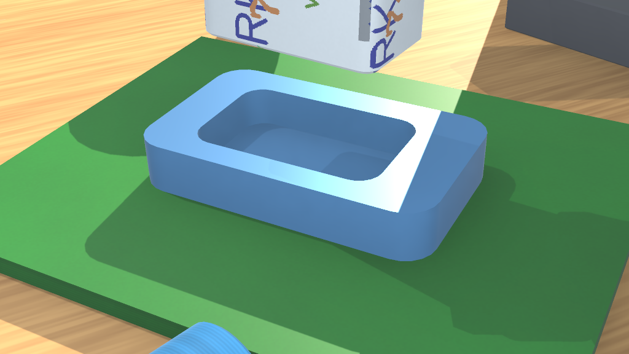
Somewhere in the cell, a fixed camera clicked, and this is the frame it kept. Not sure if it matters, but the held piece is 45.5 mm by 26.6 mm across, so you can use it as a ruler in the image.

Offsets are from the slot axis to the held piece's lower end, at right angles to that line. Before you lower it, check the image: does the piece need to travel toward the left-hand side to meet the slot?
Yes
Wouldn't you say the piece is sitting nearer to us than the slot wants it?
Yes
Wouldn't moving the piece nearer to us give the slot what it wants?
No
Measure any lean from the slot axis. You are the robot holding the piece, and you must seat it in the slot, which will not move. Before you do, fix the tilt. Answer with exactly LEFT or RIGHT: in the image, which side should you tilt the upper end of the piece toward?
LEFT
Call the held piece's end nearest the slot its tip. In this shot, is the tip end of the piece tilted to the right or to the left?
It's tilted to the left.
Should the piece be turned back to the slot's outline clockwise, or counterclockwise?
counterclockwise
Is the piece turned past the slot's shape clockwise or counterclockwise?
clockwise
